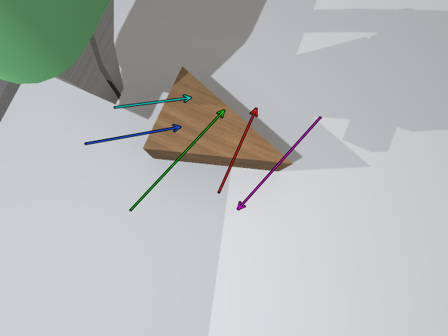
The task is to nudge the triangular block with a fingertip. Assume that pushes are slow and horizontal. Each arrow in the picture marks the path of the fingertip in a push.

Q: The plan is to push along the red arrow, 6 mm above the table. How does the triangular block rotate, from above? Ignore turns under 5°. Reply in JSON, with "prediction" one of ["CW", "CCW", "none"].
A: {"prediction": "CCW"}
